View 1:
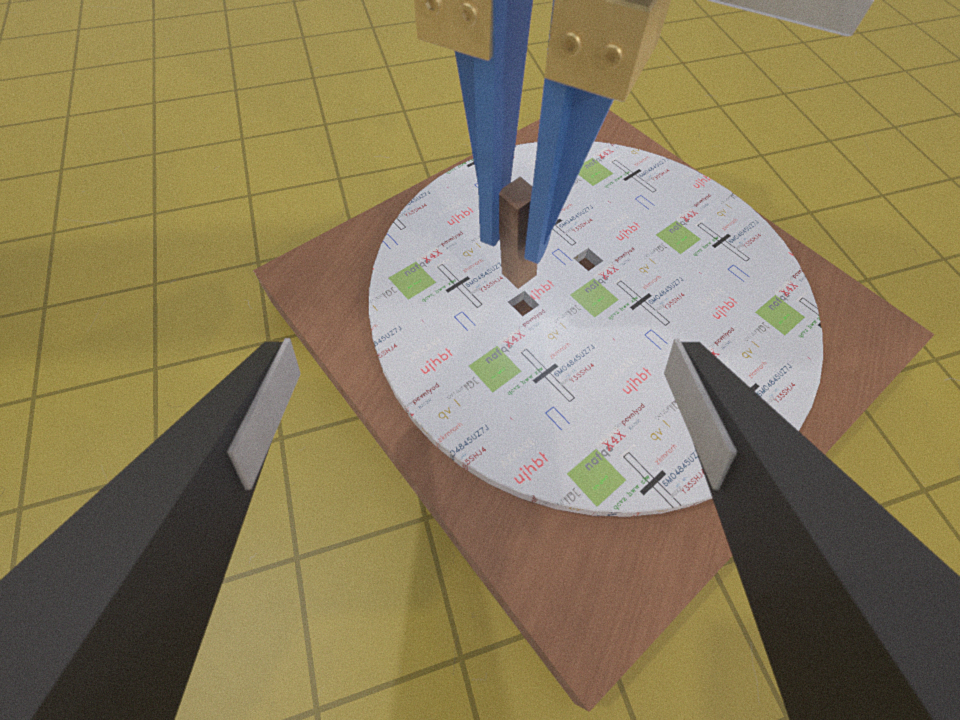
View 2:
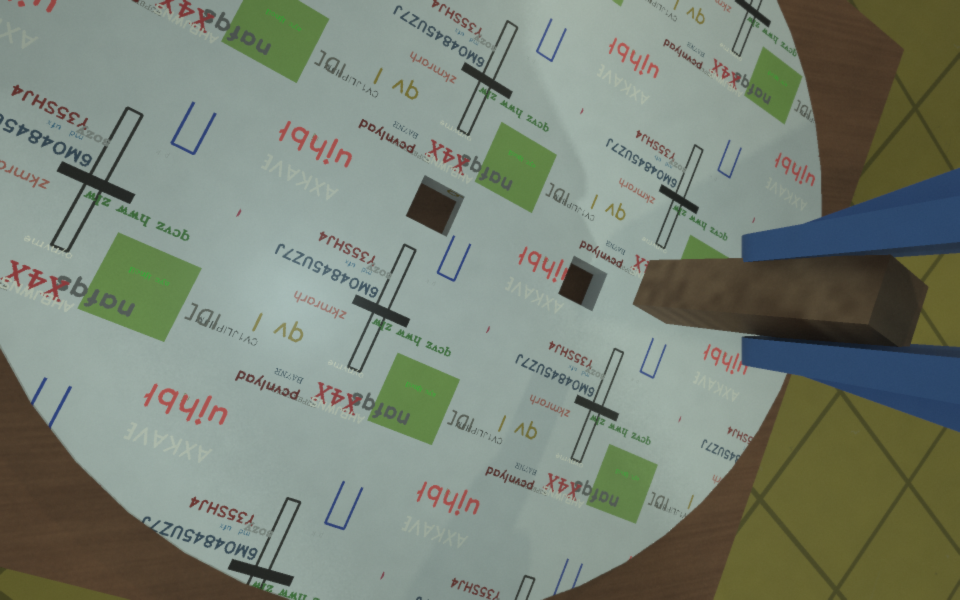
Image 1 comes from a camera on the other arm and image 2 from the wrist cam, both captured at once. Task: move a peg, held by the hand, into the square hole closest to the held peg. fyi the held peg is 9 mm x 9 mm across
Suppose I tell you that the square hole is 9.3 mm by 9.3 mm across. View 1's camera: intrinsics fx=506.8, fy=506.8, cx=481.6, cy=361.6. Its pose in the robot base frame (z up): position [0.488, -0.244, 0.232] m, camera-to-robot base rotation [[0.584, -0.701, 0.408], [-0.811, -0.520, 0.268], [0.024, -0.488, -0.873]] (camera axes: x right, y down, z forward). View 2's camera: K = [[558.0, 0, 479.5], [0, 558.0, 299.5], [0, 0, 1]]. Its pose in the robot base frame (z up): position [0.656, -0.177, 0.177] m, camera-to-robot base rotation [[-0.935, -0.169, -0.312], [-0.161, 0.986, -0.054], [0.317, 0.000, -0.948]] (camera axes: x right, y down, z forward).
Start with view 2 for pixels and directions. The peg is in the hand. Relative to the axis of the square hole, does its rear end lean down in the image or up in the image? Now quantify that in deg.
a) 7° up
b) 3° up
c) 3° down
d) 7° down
c

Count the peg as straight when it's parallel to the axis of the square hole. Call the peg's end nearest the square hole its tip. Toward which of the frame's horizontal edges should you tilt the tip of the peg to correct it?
Toward the bottom edge

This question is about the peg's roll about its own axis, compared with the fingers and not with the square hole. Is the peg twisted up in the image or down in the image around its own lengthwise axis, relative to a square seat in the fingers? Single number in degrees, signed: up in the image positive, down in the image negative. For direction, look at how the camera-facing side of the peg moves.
24

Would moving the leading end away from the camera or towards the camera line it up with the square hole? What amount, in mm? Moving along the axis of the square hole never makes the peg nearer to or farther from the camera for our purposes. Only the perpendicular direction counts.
4 mm towards

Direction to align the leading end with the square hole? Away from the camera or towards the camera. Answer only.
towards

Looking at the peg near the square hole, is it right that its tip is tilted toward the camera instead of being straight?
Yes
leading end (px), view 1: (519, 274)
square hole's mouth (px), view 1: (523, 303)
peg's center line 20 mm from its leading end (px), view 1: (519, 239)
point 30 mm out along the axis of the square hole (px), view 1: (531, 252)
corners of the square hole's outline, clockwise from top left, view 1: (507, 301), (524, 290), (539, 304), (522, 316)
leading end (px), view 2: (658, 292)
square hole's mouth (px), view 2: (583, 283)
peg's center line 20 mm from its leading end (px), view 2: (749, 297)
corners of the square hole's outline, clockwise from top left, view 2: (573, 255), (607, 273), (592, 311), (558, 293)
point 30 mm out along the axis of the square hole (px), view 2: (670, 278)
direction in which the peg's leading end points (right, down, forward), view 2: [-0.42, -0.05, 0.91]
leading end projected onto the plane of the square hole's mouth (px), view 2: (599, 293)
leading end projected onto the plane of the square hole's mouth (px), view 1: (514, 308)

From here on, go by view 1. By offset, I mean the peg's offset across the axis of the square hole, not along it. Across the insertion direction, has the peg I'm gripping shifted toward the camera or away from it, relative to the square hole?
It has shifted toward the camera.
